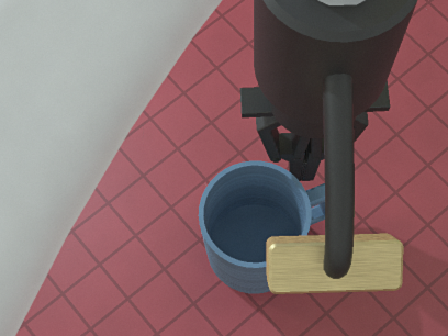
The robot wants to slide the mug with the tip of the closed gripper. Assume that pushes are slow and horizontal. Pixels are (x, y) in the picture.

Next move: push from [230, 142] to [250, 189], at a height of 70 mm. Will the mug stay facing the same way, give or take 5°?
Yes.
